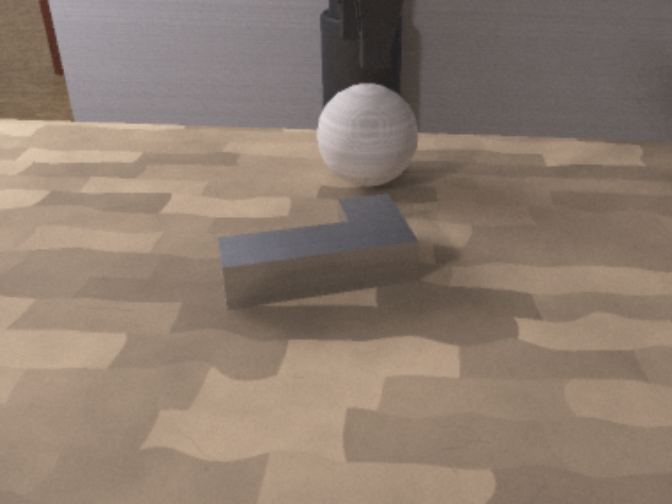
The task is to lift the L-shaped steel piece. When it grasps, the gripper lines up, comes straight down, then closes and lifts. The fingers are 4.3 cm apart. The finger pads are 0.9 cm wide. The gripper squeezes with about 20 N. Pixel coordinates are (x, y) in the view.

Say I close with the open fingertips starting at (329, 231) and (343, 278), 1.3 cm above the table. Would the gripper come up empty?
No
